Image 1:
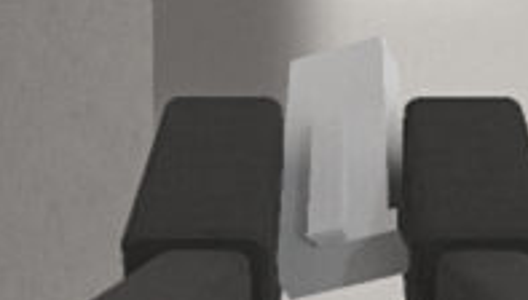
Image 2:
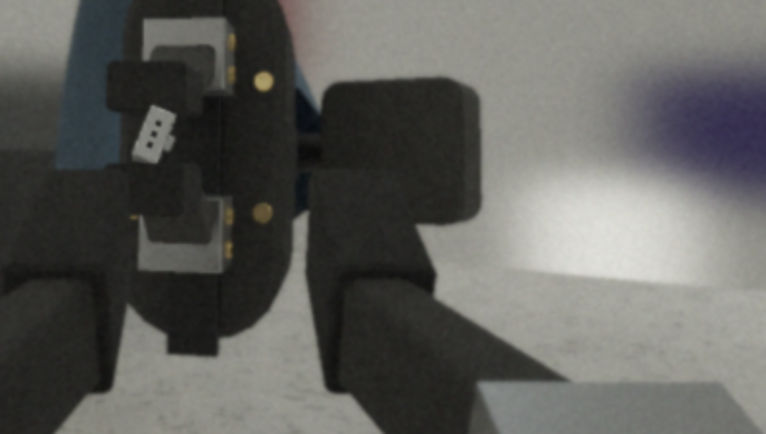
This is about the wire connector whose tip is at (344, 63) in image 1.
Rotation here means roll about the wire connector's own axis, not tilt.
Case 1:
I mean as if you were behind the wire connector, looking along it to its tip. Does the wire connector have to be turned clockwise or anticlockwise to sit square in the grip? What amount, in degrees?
21° clockwise
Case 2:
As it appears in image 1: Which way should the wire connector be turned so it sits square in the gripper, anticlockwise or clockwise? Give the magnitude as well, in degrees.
21° clockwise
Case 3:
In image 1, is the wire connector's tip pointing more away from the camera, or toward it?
Away
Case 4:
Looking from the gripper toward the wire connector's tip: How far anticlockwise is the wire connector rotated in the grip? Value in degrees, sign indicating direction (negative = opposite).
21
